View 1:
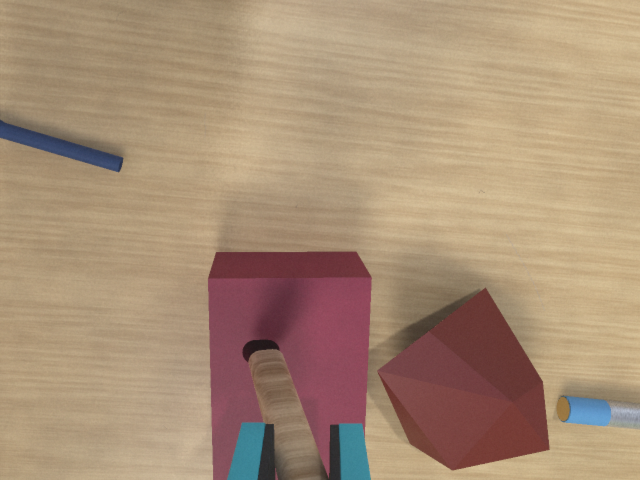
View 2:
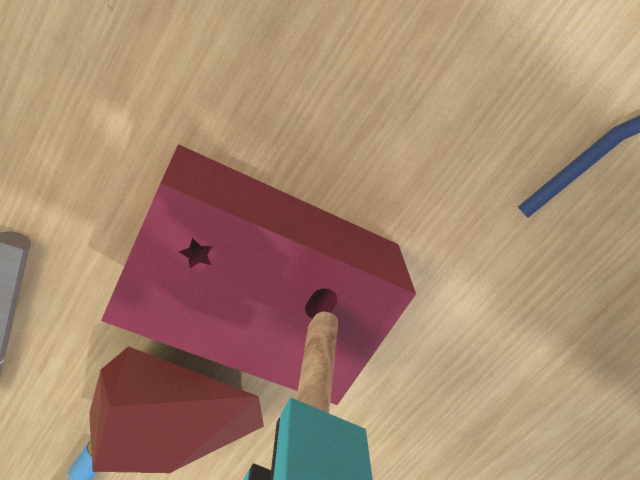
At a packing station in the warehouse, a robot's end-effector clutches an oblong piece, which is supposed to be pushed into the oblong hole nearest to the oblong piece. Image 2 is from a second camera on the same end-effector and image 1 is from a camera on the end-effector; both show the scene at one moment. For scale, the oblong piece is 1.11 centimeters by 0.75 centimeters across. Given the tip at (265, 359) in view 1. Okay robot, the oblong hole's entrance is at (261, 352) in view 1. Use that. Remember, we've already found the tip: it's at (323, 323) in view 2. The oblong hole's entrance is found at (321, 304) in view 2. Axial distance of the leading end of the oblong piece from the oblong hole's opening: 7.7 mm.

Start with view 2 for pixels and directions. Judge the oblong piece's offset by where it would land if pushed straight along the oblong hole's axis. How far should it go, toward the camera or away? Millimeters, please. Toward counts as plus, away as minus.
+1.8 mm
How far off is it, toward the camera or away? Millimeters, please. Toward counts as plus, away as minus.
-1.8 mm
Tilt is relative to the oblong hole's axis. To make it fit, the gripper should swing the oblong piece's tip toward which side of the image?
Left
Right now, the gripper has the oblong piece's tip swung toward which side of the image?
Right
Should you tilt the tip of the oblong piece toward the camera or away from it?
away
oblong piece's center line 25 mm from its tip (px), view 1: (280, 405)
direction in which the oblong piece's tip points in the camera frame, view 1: [-0.24, -0.32, 0.92]
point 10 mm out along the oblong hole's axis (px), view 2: (323, 323)
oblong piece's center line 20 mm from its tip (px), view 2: (316, 372)
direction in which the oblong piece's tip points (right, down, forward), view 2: [0.09, -0.56, 0.82]
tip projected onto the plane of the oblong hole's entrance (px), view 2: (321, 309)
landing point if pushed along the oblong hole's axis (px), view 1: (265, 349)
